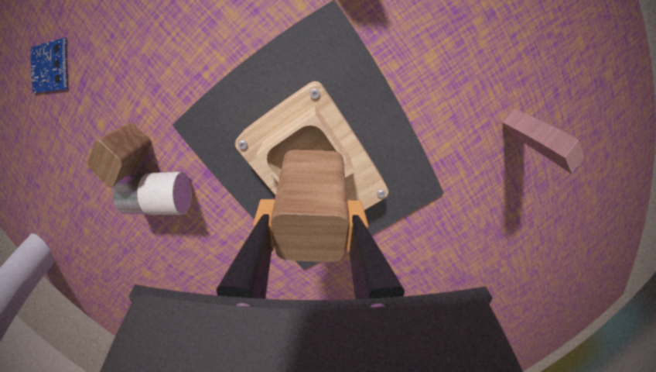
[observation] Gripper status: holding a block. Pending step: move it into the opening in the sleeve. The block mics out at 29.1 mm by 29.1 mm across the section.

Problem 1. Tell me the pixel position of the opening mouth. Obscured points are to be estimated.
(305, 163)
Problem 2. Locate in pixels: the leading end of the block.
(313, 174)
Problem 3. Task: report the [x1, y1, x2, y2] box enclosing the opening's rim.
[260, 119, 350, 202]
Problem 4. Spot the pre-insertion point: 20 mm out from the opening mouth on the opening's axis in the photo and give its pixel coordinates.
(304, 179)
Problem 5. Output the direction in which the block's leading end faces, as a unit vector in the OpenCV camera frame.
[0.00, -0.64, 0.77]
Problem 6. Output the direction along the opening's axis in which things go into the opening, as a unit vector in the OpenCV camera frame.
[-0.04, -0.48, 0.88]
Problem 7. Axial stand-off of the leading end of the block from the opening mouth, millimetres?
15 mm
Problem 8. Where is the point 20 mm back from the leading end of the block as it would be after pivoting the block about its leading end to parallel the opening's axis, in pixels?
(313, 193)
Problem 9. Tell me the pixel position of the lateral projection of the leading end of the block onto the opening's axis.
(304, 175)
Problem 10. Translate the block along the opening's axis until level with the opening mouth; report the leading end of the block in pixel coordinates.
(313, 162)
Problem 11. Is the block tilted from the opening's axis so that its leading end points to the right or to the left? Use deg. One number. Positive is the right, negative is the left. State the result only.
1
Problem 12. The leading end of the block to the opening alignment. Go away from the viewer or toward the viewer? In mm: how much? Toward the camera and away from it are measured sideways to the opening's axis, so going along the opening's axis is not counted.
1 mm away
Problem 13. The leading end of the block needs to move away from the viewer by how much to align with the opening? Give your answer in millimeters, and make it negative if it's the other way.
1
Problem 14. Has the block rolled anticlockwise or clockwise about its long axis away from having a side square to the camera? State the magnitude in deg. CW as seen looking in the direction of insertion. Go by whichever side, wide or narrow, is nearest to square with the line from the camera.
2° anticlockwise
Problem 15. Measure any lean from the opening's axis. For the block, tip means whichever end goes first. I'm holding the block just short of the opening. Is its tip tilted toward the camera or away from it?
Toward the camera.
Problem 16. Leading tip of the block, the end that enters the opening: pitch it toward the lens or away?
Away
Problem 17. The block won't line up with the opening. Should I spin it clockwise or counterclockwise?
Spin it 36° counterclockwise.
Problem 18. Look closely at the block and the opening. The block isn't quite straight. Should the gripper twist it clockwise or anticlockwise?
anticlockwise
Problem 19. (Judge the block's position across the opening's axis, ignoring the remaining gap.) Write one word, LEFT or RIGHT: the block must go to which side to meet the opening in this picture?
LEFT
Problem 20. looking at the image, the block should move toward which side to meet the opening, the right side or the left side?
the left side
